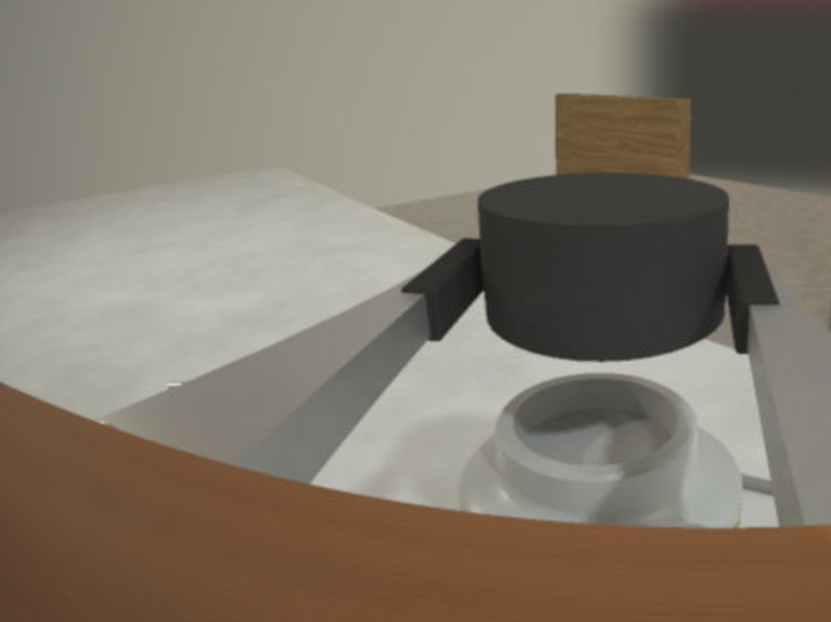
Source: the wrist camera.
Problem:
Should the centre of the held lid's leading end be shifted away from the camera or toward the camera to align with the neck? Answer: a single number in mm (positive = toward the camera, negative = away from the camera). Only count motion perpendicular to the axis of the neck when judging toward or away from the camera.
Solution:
3

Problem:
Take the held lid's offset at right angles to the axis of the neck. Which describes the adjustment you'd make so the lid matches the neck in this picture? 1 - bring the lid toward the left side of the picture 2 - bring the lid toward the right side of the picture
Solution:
1

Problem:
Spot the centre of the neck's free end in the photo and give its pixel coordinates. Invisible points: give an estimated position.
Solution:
(595, 417)

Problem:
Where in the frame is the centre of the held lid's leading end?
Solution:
(605, 308)

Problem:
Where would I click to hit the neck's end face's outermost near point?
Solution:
(597, 475)

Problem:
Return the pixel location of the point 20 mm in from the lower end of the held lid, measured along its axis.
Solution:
(603, 216)

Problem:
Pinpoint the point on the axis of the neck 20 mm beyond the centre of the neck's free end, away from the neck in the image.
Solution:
(591, 336)

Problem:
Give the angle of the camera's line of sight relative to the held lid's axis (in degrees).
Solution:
68°

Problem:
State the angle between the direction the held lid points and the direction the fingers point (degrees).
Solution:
90°

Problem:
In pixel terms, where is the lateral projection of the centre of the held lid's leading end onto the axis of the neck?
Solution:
(590, 314)

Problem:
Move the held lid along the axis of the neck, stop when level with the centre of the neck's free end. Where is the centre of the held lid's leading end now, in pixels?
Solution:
(608, 410)
